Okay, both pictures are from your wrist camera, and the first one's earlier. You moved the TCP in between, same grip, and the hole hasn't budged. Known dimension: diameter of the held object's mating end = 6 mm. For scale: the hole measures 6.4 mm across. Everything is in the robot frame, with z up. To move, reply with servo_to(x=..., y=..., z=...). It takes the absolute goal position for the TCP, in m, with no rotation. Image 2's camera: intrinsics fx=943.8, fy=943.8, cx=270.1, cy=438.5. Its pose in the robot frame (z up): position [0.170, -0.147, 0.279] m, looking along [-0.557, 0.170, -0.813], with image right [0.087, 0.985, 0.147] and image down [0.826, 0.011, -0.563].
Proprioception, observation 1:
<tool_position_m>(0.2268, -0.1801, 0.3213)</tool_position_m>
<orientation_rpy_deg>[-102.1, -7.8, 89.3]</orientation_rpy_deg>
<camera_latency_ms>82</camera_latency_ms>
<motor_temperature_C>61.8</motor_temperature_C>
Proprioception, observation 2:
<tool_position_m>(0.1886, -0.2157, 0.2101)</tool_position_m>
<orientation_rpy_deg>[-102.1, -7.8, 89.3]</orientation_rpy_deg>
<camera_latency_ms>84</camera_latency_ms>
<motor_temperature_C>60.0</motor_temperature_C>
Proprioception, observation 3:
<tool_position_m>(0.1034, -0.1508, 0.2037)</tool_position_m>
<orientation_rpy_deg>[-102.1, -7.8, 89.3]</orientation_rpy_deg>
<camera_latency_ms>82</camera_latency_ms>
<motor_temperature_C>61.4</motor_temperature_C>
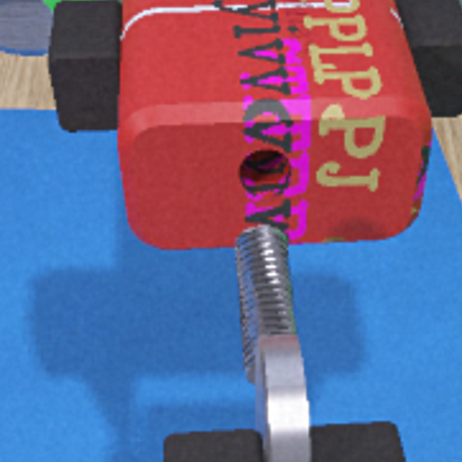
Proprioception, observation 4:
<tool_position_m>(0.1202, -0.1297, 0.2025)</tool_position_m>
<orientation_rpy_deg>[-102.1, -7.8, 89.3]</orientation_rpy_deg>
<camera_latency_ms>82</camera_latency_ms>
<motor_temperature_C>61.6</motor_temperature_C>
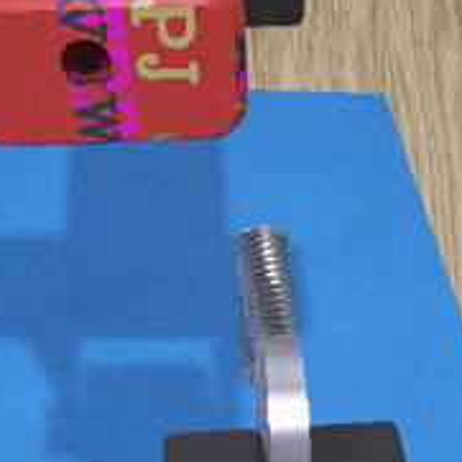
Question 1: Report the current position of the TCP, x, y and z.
(0.1202, -0.1297, 0.2025)

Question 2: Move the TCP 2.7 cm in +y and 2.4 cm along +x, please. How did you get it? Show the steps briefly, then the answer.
Now at (0.1202, -0.1297, 0.2025)
Move by (0.0240, 0.0270, 0.0000)
x: 0.1202 + 0.0240 = 0.1442
y: -0.1297 + 0.0270 = -0.1027
z: 0.2025 + 0.0000 = 0.2025
Answer: servo_to(x=0.1442, y=-0.1027, z=0.2025)
